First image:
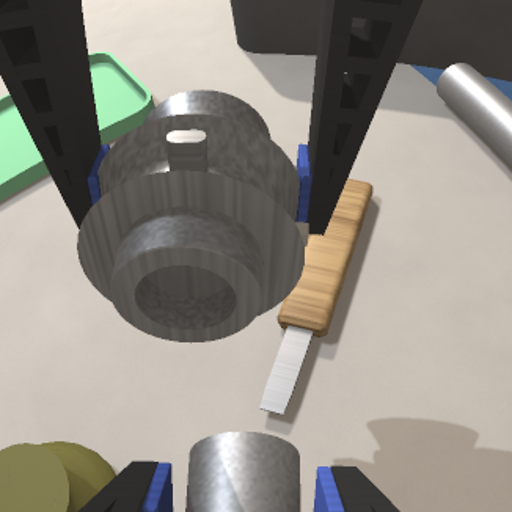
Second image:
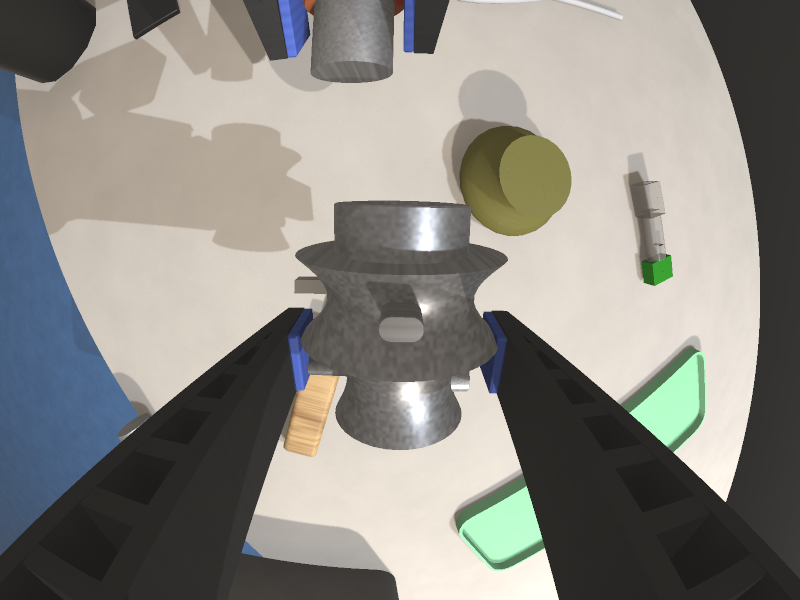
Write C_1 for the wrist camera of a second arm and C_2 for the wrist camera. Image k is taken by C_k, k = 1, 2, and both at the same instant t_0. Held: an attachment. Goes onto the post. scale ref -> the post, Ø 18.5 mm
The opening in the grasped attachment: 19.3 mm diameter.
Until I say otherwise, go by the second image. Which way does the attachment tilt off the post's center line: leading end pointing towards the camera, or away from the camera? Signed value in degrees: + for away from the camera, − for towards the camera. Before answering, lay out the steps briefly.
Leading end at [402, 202]
50 mm back along its center line: [398, 405]
If it were straight, that would be at [398, 401]
The difference has a component of 4.4 px towards the camera
At about 2.27 px/mm, that's 4.4 / 2.27 = 1.9 mm
Its tail end leans asin(1.9 / 50) = 2° that way, so its leading end points away from the camera
Answer: 2

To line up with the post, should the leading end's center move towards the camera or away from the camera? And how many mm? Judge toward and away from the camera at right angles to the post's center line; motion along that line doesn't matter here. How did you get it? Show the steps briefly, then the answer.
The second image: leading end at [402, 202], post at [351, 73]
The first image: leading end at [185, 299], post at [244, 457]
Let g be the gap along the axis, d the offset away from the second image's camera, and s the offset to the right in the second image
s ≈ 11.5 mm
In the second image it looks 26.9 mm out along the axis: 0.96 g + 0.28 d - 0.02 s = 26.9
In the first image it looks 29.4 mm out along the axis: 0.9 g - 0.43 d - 0.03 s = 29.4
Solving: g = 30.1 mm, d = -6.2 mm
Answer: away, 6.2 mm
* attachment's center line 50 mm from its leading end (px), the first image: [204, 147]
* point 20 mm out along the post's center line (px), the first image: [247, 360]
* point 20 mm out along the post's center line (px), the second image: [350, 157]
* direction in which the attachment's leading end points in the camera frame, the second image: [0.02, -0.95, -0.30]
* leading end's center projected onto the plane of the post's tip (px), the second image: [405, 65]
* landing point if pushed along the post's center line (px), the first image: [170, 441]

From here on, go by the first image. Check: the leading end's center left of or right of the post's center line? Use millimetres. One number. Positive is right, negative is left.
-12.3

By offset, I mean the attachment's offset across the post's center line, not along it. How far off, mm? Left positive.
12.3 mm
